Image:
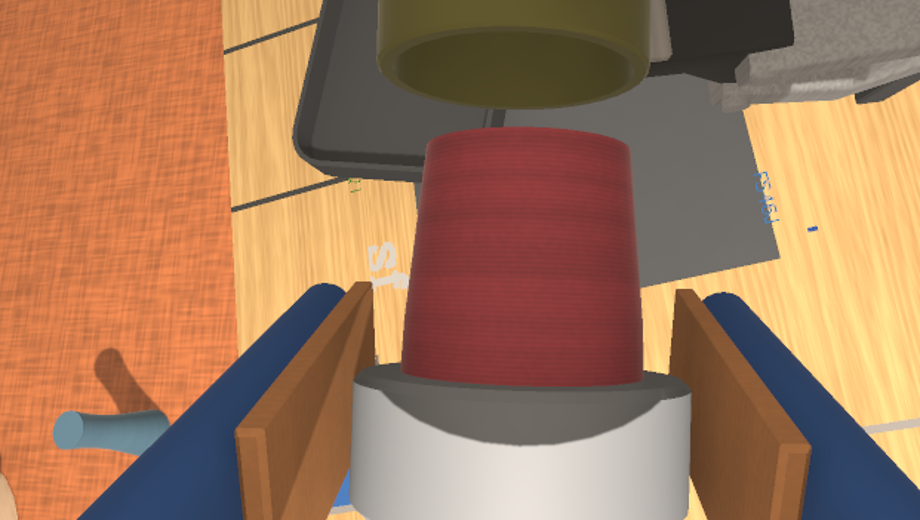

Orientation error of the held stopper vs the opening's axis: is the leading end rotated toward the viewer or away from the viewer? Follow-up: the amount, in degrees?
0 degrees

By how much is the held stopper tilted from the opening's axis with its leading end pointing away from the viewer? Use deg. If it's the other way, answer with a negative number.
0

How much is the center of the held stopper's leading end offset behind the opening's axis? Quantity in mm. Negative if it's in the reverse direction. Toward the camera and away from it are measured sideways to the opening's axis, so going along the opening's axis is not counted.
0

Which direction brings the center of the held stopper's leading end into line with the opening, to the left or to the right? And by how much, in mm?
Left, 2 mm

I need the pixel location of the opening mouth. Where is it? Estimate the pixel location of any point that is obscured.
(512, 75)

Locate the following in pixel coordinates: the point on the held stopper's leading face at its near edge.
(529, 126)

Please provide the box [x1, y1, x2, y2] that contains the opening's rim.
[393, 31, 633, 107]

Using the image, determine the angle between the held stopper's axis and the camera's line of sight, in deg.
78 degrees

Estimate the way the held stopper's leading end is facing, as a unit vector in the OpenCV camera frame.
[0.03, -1.00, 0.02]

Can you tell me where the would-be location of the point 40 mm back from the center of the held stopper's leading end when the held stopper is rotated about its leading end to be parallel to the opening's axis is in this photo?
(520, 492)

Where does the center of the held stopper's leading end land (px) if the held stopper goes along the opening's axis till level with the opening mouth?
(529, 74)

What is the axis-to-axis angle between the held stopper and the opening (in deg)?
0 degrees
